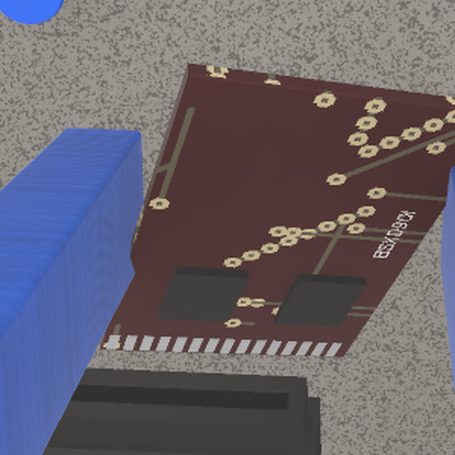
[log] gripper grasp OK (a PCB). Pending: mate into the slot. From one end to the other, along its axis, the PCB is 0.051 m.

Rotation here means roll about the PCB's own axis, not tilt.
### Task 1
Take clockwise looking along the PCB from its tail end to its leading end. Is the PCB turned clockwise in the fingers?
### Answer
No

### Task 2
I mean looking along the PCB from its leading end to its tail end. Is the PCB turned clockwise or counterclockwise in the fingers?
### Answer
Clockwise

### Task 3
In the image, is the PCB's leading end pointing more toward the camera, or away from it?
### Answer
Away

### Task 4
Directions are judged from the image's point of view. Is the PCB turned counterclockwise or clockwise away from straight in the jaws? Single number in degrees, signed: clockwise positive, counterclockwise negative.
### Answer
-10
